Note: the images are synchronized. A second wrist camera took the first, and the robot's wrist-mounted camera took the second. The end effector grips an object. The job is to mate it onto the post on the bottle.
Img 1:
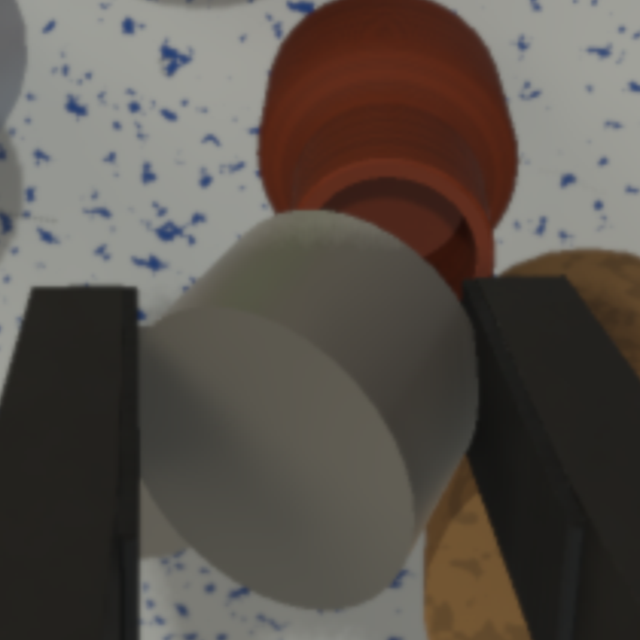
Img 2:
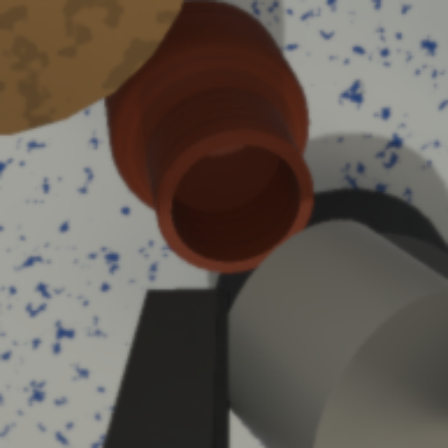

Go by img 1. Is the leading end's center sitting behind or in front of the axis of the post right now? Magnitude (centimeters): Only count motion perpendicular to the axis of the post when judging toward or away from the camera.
in front, 0.38 cm
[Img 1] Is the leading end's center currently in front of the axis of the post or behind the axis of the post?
in front
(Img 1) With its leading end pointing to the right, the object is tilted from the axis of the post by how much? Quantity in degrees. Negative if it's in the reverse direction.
23
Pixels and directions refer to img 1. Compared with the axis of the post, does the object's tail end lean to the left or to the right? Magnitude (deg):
left, 23°
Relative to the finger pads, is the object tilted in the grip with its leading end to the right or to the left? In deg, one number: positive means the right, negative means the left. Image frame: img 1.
33
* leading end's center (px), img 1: (345, 342)
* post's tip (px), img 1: (390, 254)
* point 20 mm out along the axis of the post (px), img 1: (395, 368)
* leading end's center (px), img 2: (309, 323)
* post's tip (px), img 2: (236, 204)
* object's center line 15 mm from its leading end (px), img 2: (395, 395)
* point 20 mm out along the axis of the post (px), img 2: (267, 292)
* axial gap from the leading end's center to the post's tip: 2.20 cm
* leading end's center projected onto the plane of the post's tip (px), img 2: (269, 223)
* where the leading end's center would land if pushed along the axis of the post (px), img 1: (347, 221)
